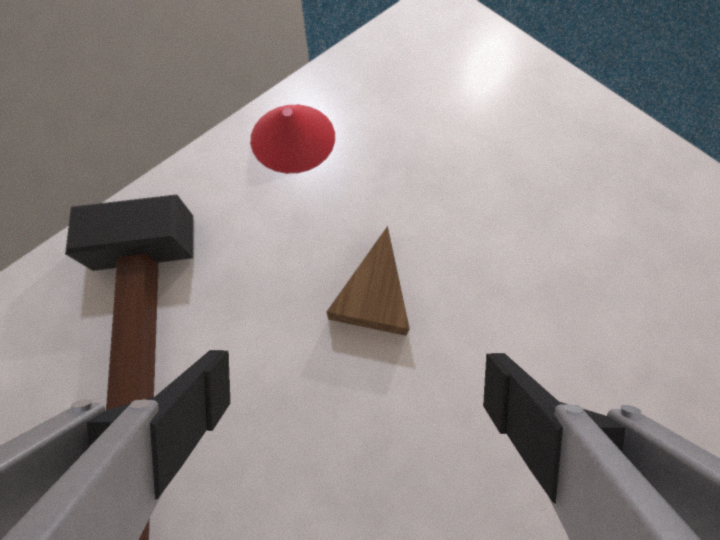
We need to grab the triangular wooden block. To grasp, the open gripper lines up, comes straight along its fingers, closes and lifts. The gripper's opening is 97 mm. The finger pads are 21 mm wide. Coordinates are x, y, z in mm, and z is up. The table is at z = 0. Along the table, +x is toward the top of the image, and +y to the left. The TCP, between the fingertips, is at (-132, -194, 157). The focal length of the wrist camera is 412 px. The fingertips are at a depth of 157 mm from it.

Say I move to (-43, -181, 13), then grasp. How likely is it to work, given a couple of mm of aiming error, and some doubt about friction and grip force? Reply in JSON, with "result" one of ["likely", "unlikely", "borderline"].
{"result": "borderline"}
